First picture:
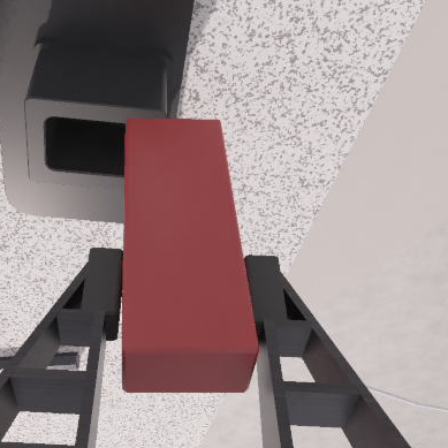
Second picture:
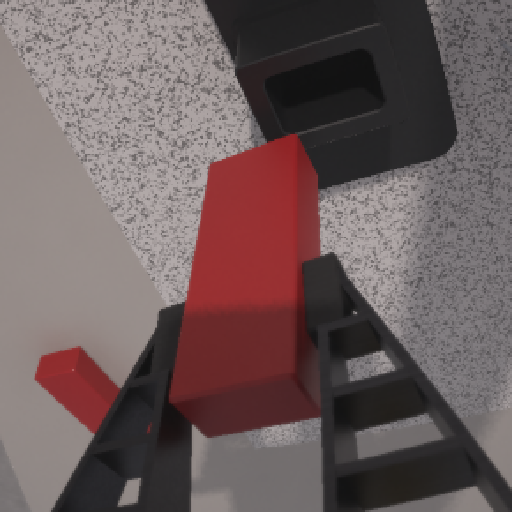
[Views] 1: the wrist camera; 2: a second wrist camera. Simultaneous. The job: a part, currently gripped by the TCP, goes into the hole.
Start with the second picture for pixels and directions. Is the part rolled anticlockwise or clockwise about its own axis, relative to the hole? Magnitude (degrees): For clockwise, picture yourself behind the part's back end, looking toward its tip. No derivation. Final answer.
4° anticlockwise

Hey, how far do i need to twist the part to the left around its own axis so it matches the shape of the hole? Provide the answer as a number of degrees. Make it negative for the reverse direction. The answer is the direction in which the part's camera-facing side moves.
-4

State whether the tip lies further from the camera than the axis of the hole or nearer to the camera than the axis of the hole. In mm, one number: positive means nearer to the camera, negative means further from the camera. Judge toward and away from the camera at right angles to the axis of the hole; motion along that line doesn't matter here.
-17.2

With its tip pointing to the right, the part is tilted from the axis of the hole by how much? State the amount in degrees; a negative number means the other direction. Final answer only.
2

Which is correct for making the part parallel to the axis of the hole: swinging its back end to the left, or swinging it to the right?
Right

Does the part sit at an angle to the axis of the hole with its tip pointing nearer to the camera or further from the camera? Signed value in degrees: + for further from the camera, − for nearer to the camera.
0
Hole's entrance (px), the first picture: (94, 148)
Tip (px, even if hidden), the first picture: (171, 141)
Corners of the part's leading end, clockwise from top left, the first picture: (128, 118), (218, 120), (212, 162), (128, 161)
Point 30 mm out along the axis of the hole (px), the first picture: (84, 215)
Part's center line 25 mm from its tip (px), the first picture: (176, 200)
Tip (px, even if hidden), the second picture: (263, 169)
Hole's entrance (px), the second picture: (325, 94)
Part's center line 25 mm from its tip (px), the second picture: (259, 229)
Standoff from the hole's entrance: 9.0 mm
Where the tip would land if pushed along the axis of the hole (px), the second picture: (263, 150)
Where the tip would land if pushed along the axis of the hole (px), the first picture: (171, 123)
